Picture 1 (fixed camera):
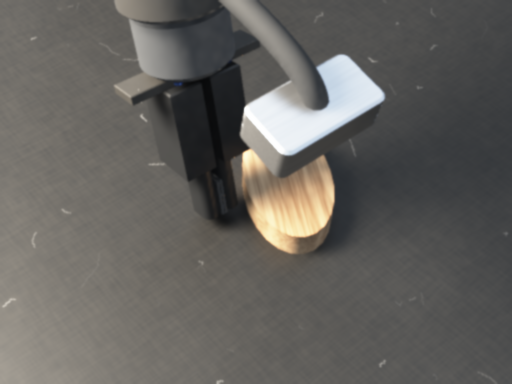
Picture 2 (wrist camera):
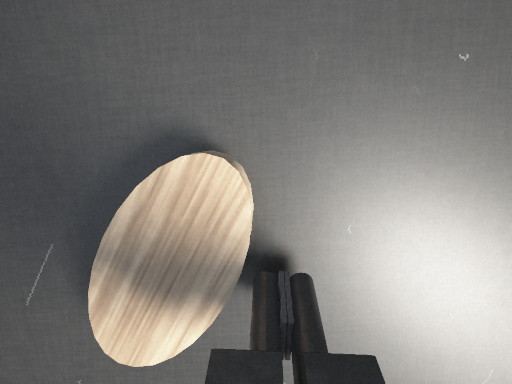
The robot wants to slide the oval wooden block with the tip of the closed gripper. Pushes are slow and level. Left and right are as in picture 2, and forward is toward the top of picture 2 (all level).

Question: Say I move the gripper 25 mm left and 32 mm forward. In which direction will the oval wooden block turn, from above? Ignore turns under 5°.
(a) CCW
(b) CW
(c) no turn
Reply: a

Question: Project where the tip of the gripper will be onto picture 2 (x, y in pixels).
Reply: (227, 221)

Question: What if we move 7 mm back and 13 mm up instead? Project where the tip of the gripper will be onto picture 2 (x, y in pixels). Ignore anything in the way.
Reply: (284, 319)

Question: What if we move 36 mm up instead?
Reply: (289, 347)
